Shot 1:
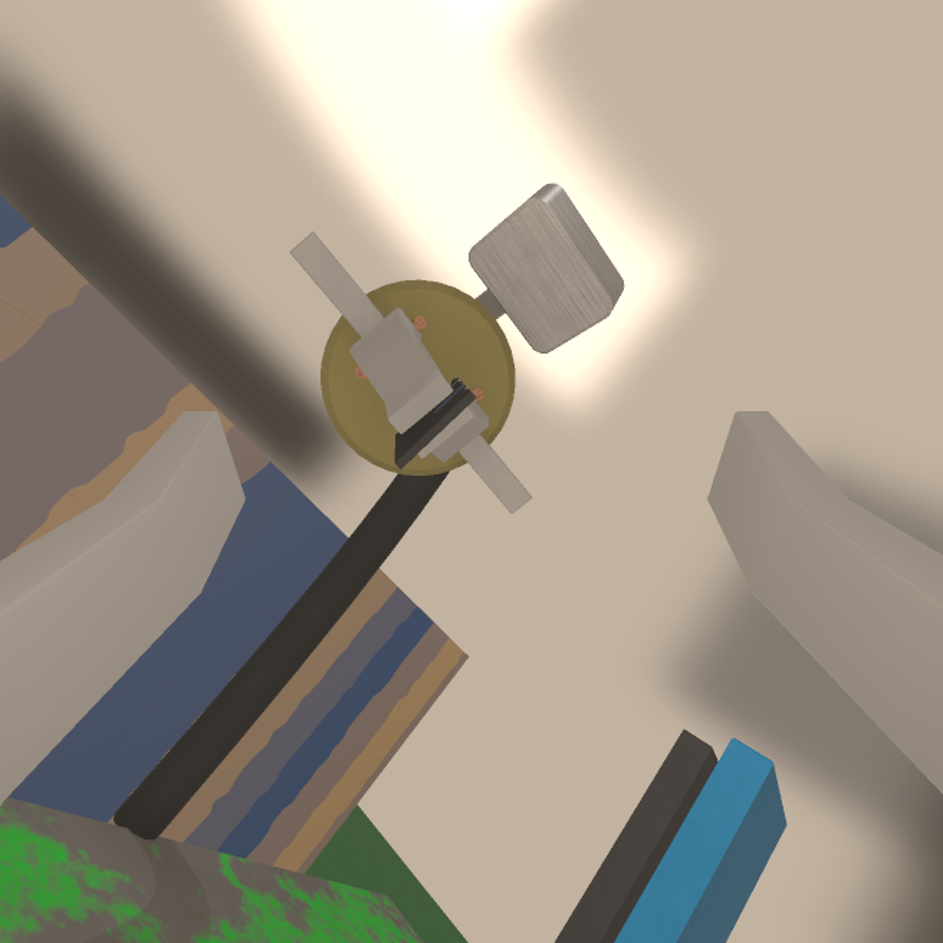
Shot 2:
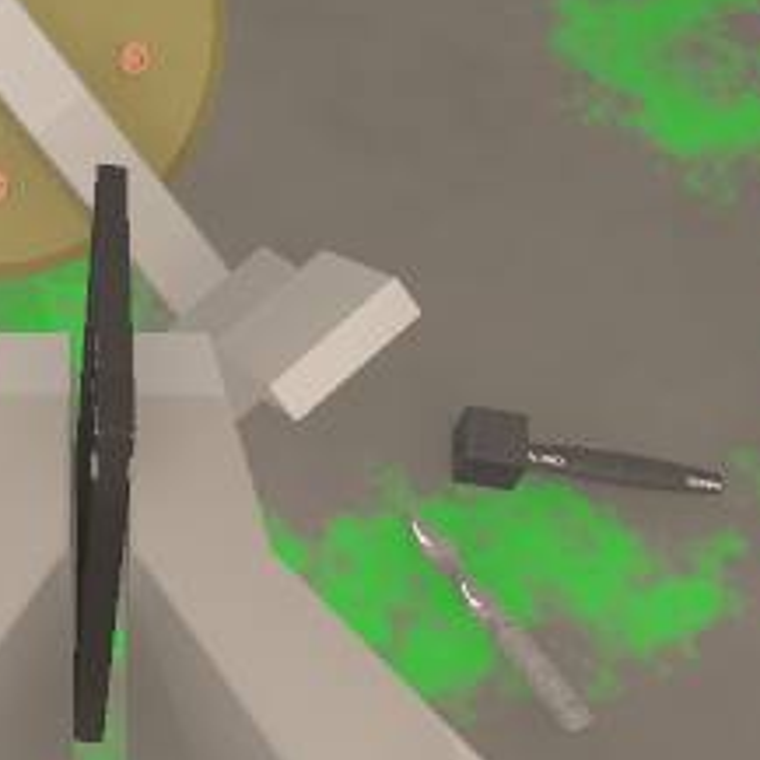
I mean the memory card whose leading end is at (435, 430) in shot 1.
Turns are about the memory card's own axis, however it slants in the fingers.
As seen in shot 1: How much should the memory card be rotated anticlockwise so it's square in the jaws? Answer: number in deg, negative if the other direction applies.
-4.0
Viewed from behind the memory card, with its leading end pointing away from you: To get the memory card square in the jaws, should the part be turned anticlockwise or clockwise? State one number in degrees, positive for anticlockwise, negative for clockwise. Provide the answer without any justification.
+4.0
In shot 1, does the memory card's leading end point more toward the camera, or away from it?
Toward
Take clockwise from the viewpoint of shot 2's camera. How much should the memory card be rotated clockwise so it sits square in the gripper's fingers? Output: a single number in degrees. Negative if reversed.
-4.0
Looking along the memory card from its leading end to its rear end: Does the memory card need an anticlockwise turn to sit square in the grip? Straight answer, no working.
No
